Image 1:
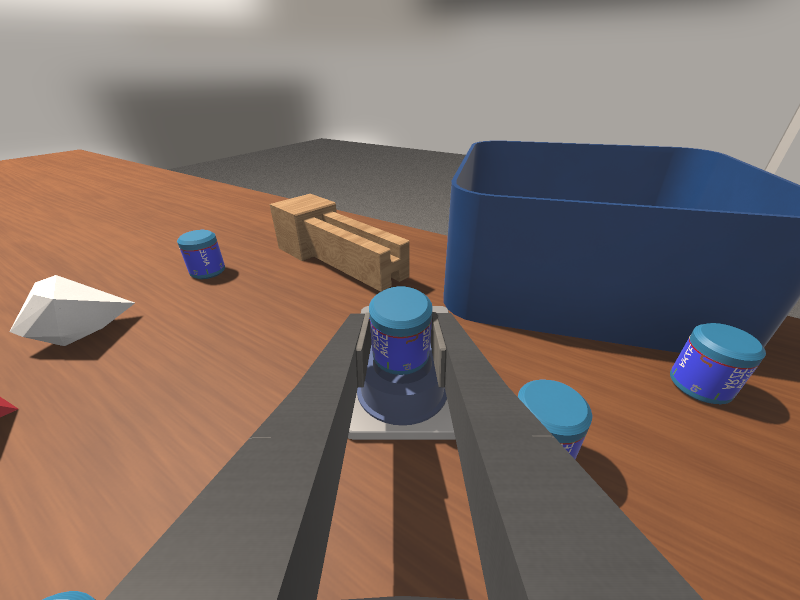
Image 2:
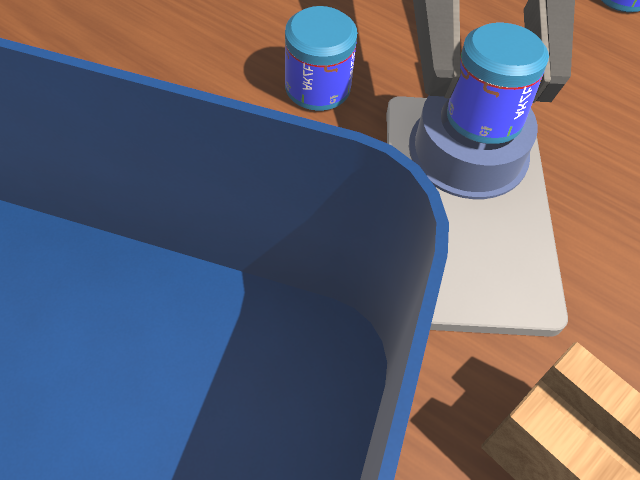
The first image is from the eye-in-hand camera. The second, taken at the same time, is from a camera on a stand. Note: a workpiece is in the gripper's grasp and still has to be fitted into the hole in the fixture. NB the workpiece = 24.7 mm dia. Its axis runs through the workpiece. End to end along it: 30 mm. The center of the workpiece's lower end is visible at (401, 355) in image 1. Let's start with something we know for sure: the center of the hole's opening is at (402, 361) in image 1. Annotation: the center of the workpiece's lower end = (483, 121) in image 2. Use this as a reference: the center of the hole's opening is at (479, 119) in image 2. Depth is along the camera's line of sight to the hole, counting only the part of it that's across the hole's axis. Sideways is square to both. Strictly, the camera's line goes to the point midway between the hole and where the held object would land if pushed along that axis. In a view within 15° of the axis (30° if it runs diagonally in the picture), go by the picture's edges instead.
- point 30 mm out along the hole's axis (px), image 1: (402, 304)
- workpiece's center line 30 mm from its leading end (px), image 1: (400, 302)
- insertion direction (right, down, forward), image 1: [0.01, 0.84, 0.55]
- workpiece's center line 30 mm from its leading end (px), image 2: (508, 43)
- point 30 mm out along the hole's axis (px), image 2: (505, 49)
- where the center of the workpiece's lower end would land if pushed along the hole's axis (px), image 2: (482, 125)
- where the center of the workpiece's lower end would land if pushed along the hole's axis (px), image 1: (401, 358)
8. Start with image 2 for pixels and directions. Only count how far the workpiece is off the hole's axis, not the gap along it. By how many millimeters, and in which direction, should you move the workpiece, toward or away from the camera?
2.0 mm away from the camera
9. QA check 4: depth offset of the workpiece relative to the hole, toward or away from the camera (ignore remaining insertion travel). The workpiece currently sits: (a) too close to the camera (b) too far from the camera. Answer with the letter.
a
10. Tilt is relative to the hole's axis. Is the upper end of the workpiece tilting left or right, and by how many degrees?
Left, 2 degrees
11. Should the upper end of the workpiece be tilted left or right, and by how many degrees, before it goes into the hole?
Right, 2 degrees
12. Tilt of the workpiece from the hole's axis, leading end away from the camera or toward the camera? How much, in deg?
toward, 6 degrees
